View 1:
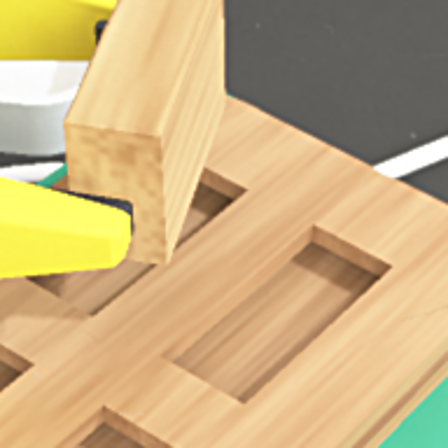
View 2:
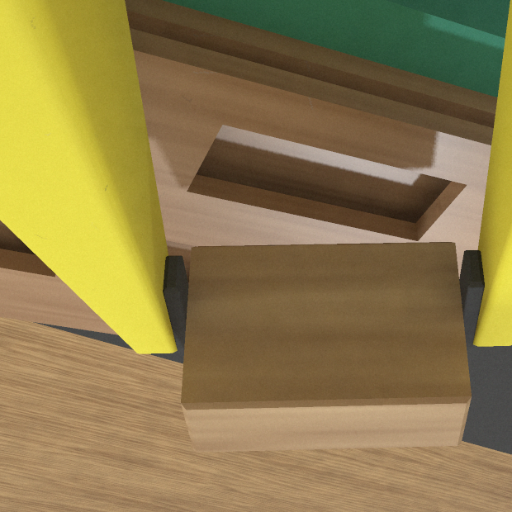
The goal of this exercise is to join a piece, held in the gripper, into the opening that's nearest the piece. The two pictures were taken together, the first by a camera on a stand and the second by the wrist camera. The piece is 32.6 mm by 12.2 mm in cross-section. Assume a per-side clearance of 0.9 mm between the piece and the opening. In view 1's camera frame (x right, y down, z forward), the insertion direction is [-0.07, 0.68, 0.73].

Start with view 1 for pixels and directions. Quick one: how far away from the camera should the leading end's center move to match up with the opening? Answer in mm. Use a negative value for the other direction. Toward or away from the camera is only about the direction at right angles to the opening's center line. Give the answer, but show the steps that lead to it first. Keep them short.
View 1: leading end at [153, 179], opening at [135, 229]
View 2: leading end at [324, 269], opening at [328, 188]
Let g be the gap along the axis, d the offset away from view 1's camera, and s the offset to the right in view 1
s ≈ 2.6 mm
In view 1 it looks 6.8 mm out along the axis: 0.75 g + 0.66 d = 6.8
In view 2 it looks -1.4 mm across the axis (right is positive): 0.98 d + 0.22 s = -1.4
Solving: g = 10.8 mm, d = -2.0 mm
Final answer: 2.0
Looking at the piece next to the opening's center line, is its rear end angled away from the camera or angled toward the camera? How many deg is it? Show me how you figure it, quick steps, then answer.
If it were straight, the piece would be seen about 50° from end-on
It's seen about 48° from end-on
Its rear end leans 50 - 48 = 2° toward the camera, so its leading end points away from the camera
Final answer: toward, 2°
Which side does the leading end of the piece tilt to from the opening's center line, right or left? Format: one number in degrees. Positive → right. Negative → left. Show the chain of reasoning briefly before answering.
Leading end at [153, 179]
20 mm back along its center line: [146, 60]
If it were straight, that would be at [153, 57]
The difference has a component of 6.7 px left
At about 7.91 px/mm, that's 6.7 / 7.91 = 0.8 mm
Its rear end leans asin(0.8 / 20) = 2° that way, so its leading end points right
Final answer: 2
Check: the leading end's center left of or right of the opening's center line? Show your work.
Leading end at [153, 179], opening at [135, 229]
Gap along the axis ≈ 10.8 mm
Pushed straight in, it lands at [153, 239]
Its miss has a component of 18.5 px right
Scale that way ≈ 7.19 px/mm
Offset = 18.5 / 7.19 = 2.6 mm
Final answer: right
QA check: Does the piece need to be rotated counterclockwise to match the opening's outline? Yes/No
No
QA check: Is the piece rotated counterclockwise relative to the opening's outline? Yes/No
Yes
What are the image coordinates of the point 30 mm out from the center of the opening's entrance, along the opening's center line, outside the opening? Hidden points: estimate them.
[133, 52]
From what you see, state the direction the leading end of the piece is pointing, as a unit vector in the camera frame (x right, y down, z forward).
[-0.03, 0.65, 0.76]
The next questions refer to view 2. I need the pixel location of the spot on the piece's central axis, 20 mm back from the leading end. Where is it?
[327, 408]
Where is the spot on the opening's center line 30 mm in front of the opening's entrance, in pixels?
[345, 392]
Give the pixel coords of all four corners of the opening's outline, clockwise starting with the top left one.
[222, 124], [467, 184], [417, 241], [186, 191]
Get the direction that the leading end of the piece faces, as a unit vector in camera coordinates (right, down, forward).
[-0.04, -0.83, 0.56]
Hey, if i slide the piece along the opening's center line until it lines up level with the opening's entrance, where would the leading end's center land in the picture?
[319, 202]
